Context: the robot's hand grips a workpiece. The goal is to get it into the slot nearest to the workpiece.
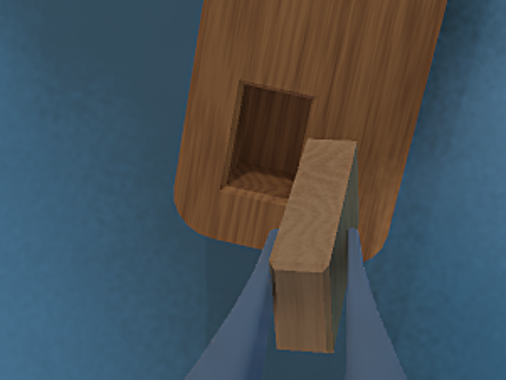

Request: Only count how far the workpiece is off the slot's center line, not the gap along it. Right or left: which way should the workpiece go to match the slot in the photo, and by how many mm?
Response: Left, 14.9 mm

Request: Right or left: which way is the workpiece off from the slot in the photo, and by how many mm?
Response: Right, 14.9 mm

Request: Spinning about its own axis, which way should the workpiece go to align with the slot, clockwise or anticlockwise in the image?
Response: It should go clockwise.

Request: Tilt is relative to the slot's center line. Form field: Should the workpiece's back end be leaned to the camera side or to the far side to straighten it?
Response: The back end should be leaned 11° to the camera side.

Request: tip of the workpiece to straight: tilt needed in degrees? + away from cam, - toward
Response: +11°

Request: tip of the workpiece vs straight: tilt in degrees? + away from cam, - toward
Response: -11°
